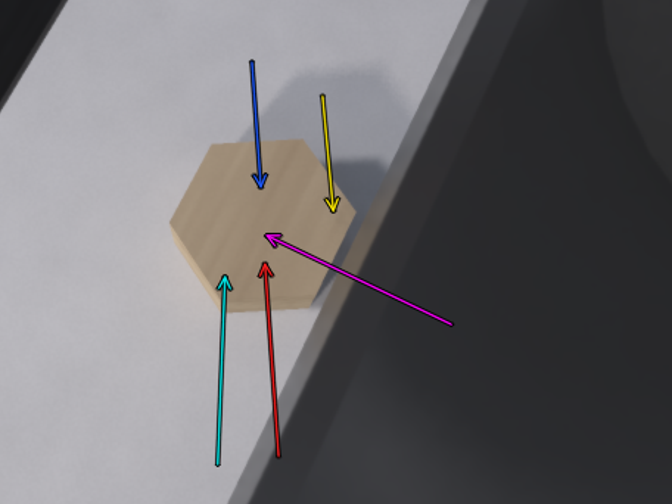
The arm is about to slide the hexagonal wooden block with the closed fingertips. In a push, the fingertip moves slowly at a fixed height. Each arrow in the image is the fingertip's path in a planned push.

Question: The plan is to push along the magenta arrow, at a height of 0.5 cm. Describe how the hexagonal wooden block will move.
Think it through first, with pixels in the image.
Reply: The push goes from (451, 324) to (267, 235).
In the image, it goes mostly left.
The center of mass is at (261, 227). Projected to the push's height, it's at (260, 232).
The push's line passes through the center of mass.
Pushing left, through the center of mass, slides it with almost no turn.
Answer: It slides along with almost no turn.
